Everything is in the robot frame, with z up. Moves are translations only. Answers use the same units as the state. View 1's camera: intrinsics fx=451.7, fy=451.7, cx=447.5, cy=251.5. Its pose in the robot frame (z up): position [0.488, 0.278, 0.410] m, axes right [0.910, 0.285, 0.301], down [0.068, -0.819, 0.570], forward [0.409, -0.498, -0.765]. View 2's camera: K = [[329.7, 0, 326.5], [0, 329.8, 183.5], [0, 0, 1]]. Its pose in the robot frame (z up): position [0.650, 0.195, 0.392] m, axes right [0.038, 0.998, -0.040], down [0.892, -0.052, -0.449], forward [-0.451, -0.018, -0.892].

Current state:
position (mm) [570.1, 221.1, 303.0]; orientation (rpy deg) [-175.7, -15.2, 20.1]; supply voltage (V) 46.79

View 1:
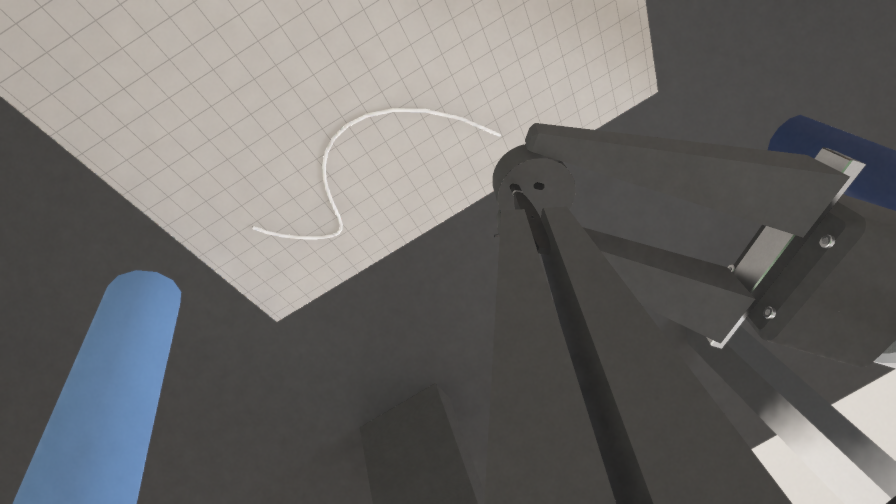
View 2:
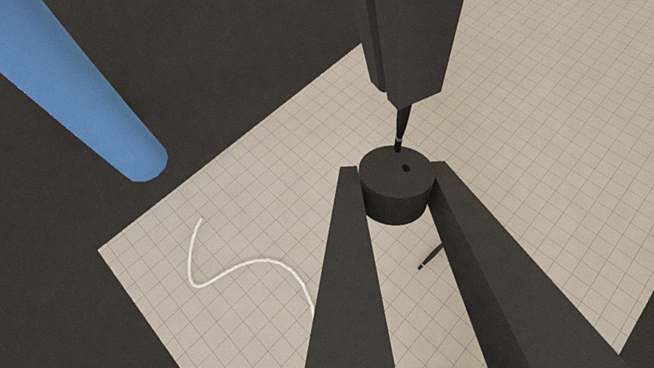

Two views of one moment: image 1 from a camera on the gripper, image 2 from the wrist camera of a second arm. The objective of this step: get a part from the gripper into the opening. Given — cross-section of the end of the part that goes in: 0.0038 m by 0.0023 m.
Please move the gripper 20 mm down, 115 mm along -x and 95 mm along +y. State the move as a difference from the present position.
[-115.0, 95.0, -20.0]
